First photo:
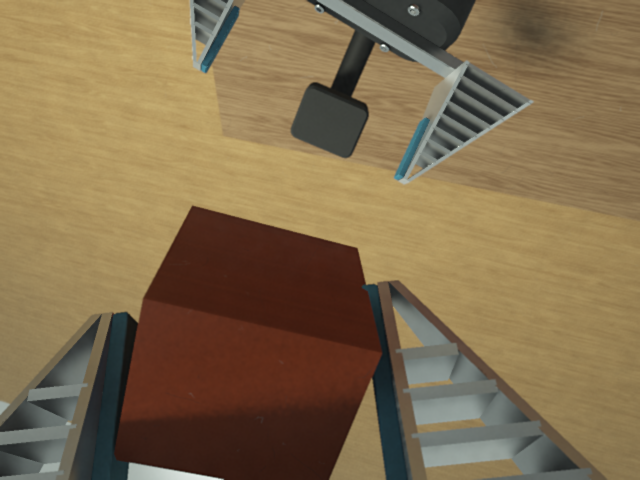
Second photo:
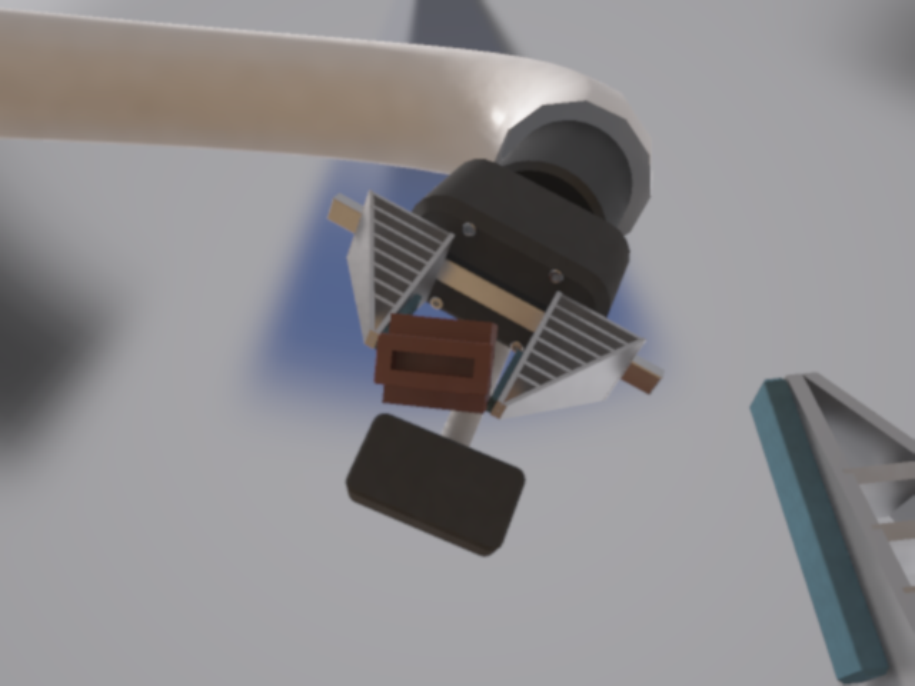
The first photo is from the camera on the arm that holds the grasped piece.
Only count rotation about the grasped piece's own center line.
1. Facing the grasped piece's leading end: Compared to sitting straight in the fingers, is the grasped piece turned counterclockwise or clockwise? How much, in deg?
23° counterclockwise
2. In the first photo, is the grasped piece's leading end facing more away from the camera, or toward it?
Away
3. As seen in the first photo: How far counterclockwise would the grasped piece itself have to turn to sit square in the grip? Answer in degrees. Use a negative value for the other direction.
23
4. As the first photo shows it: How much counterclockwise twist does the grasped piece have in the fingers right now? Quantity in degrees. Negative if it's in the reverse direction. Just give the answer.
-23
